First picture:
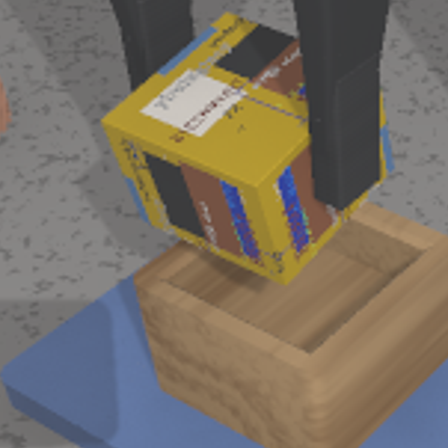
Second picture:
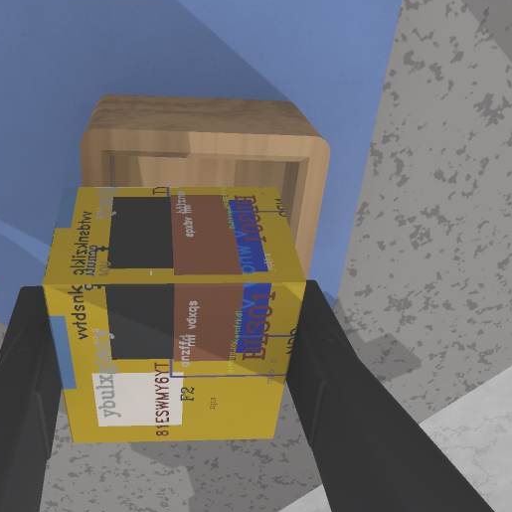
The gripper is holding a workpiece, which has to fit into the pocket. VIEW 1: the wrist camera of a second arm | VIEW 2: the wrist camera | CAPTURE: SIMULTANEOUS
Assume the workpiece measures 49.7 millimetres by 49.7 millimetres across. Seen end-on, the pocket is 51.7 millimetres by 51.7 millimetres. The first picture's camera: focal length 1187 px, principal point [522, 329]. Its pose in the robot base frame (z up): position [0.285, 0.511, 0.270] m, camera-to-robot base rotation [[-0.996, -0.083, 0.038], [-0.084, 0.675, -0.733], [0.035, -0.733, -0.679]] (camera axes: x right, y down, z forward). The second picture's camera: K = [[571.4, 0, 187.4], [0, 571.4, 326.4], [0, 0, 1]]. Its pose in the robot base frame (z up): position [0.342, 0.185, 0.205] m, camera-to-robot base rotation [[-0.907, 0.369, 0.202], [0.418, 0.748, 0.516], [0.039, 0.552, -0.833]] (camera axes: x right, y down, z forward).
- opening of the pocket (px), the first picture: [297, 259]
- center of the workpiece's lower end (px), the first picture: [270, 195]
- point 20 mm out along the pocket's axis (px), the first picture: [290, 203]
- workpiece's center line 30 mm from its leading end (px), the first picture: [246, 112]
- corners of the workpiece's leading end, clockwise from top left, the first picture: [142, 221], [256, 114], [394, 169], [286, 287]
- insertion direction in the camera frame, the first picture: [-0.04, 0.73, 0.68]
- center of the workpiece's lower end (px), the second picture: [170, 270]
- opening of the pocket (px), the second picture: [200, 248]
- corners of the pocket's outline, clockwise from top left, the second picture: [109, 157], [301, 164], [276, 323], [114, 321]
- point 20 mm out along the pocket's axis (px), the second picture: [204, 281]
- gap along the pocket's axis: 17.7 mm
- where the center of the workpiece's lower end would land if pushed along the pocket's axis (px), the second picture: [169, 241]
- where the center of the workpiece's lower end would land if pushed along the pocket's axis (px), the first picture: [277, 245]

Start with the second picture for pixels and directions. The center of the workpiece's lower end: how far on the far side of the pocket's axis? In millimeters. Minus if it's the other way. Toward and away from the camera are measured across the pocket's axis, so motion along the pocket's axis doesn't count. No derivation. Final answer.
-3.0

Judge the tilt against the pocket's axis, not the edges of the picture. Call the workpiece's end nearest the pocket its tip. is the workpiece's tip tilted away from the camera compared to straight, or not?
no

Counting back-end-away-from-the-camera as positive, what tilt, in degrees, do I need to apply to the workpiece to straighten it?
-9.6 degrees

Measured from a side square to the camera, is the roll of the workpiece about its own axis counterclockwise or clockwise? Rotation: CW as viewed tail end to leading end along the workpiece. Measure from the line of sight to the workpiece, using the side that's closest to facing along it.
clockwise

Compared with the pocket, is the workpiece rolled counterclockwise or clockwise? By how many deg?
counterclockwise, 1.5°

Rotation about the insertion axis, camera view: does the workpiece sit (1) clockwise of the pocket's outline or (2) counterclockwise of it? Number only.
2

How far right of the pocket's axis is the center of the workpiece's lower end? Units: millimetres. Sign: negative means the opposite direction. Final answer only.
-8.8

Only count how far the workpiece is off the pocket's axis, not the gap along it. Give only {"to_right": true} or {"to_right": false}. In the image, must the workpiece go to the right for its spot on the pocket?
{"to_right": true}

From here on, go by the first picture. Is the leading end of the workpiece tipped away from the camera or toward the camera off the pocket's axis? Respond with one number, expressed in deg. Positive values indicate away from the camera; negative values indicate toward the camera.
7.4
